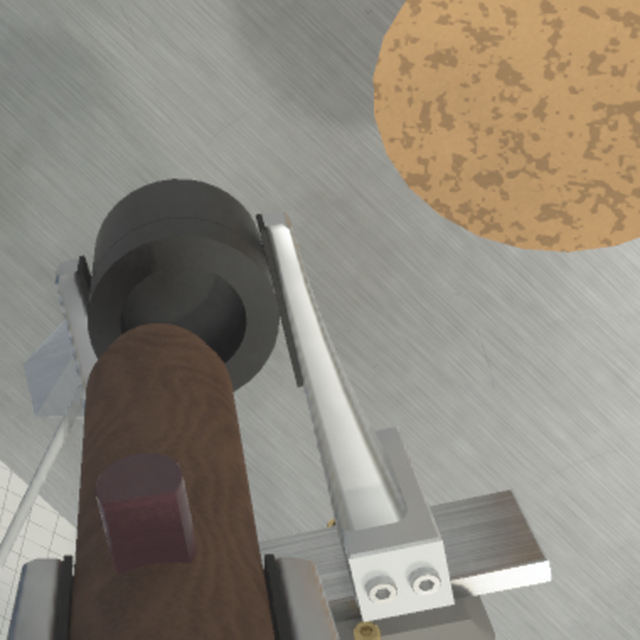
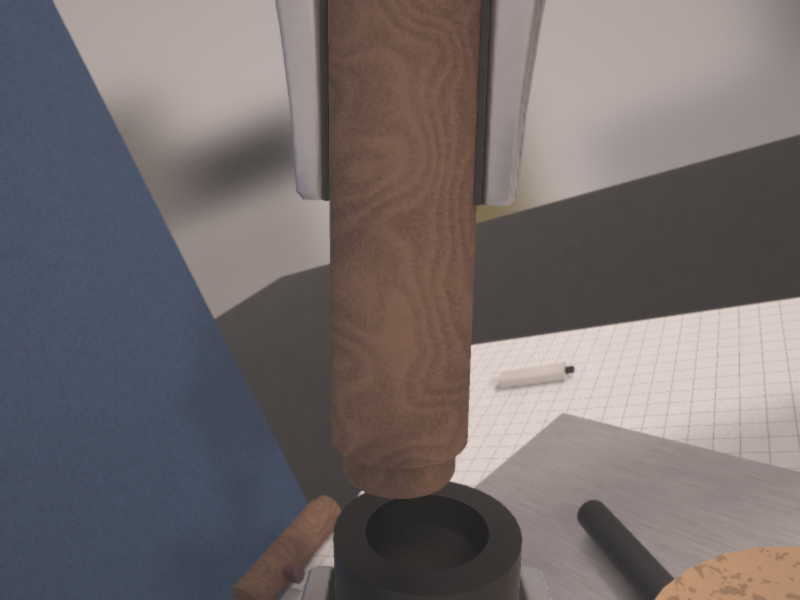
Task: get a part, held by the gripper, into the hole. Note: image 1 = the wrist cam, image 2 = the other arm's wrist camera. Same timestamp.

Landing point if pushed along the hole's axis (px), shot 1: (157, 333)
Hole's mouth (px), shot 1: (183, 323)
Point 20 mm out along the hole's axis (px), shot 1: (189, 395)
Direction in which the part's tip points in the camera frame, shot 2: [-0.01, 0.98, 0.22]
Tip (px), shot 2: (399, 469)
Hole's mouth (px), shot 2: (427, 528)

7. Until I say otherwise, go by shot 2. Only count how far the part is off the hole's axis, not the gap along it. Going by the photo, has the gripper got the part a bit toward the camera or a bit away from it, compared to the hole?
A bit toward the camera, 0.9 mm.

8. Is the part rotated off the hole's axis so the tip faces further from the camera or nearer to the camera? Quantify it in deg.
Nearer, 1 deg
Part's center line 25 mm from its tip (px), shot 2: (401, 317)
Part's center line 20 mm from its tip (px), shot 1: (162, 456)
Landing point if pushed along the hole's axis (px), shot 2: (399, 531)

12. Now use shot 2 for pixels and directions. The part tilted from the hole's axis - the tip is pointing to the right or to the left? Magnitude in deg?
Left, 1 deg
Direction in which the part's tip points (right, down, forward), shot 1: [0.00, -0.32, 0.95]
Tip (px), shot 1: (158, 373)
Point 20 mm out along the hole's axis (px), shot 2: (428, 416)

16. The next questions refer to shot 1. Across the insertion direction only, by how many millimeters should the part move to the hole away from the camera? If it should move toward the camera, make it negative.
-1.7 mm

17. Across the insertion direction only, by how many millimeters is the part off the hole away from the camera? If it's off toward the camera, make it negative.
+1.7 mm
